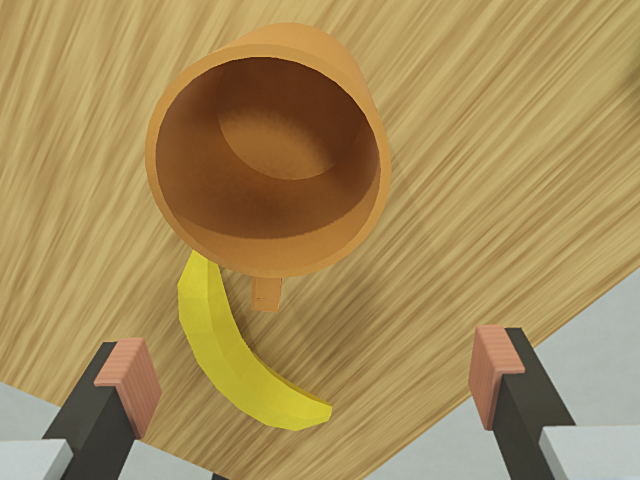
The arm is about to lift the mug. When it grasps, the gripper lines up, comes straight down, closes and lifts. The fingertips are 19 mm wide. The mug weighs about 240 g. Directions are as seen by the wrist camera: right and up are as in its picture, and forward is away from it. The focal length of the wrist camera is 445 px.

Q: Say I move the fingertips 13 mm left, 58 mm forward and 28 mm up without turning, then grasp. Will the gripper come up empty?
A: No.

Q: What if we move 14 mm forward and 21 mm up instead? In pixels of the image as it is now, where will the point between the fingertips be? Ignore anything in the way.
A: (311, 281)
